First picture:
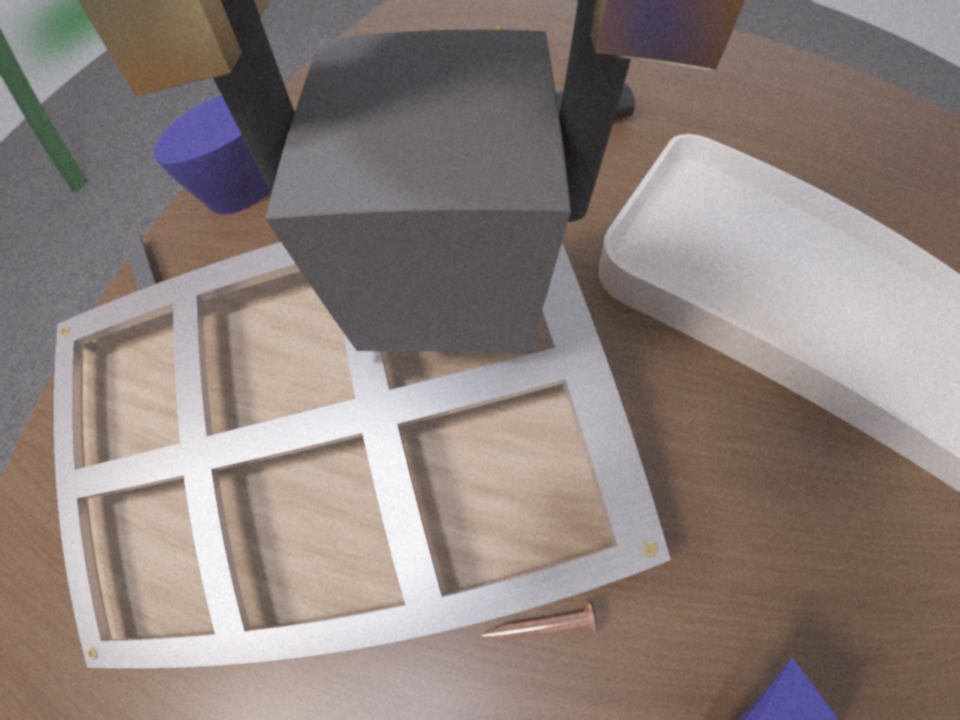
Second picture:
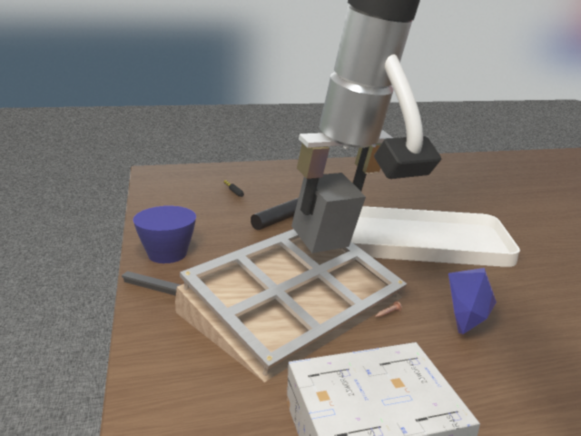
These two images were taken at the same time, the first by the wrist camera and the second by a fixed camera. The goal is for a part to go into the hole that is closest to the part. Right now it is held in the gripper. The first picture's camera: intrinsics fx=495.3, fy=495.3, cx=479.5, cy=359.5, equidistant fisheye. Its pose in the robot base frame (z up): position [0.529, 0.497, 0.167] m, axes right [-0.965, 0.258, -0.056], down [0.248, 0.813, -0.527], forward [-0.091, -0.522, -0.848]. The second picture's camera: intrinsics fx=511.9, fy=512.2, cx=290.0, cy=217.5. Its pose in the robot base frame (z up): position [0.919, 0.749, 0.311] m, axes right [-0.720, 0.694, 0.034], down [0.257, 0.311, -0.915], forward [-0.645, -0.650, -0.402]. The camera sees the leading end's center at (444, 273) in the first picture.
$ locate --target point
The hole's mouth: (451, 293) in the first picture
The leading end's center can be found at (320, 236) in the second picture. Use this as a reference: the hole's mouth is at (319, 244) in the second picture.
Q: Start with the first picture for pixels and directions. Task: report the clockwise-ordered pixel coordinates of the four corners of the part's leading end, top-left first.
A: (371, 208), (523, 206), (530, 351), (356, 351)

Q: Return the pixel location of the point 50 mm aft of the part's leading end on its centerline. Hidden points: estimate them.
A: (430, 166)

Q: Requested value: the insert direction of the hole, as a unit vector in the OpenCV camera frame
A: [-0.01, 0.31, 0.95]

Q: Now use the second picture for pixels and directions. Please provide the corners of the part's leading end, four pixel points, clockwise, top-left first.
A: (291, 226), (327, 221), (349, 246), (311, 253)

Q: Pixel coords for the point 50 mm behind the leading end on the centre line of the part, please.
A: (330, 200)

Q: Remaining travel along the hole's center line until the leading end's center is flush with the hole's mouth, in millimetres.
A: 11.8 mm

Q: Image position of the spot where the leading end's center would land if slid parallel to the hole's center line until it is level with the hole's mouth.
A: (317, 244)

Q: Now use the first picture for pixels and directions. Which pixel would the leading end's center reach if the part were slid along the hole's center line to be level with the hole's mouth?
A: (446, 290)

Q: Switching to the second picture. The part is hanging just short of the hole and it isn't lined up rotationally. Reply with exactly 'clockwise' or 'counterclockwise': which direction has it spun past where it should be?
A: clockwise

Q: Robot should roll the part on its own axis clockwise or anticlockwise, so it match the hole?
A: anticlockwise

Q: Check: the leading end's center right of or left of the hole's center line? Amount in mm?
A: left, 1.8 mm

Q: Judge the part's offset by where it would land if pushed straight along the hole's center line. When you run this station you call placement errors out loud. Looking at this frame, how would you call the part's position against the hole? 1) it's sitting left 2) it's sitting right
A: 1

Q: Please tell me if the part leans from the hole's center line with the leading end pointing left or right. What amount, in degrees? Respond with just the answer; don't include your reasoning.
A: 0°

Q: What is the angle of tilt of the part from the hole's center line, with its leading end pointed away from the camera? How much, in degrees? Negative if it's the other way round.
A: 1

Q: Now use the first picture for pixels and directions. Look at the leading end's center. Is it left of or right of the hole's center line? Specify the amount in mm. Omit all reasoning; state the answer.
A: left, 1.6 mm

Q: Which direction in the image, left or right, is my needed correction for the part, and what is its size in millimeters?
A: Right, 1.6 mm
